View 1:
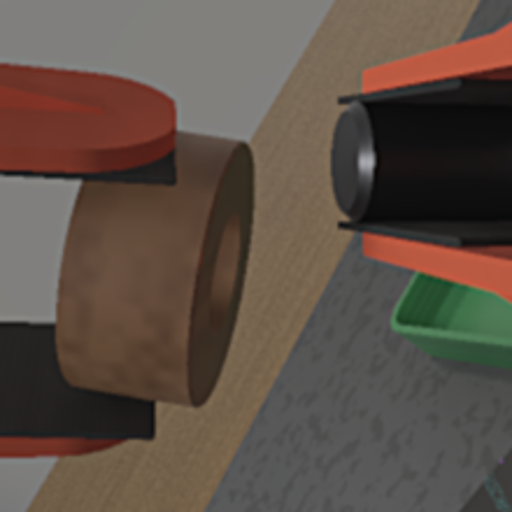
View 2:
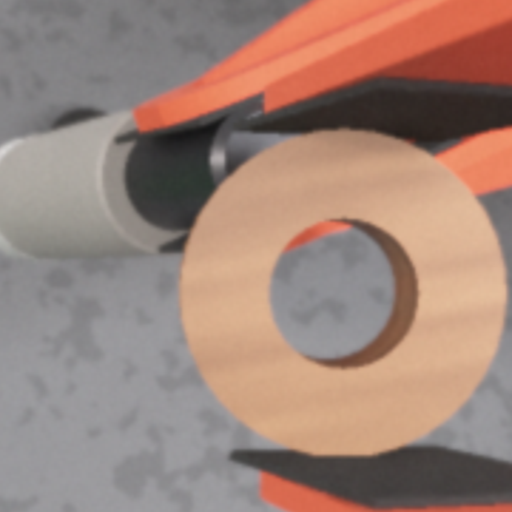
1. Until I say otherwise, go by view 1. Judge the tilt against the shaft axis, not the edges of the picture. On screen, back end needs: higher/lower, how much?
Lower, 9°
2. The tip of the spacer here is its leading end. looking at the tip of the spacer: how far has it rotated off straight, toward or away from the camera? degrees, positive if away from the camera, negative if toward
-22°
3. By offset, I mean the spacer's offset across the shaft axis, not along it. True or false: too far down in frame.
True
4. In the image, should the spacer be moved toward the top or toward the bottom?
Top
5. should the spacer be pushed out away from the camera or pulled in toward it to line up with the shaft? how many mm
pulled in toward the camera, 6.4 mm
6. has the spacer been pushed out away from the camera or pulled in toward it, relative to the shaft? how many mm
pushed out away from the camera, 6.4 mm
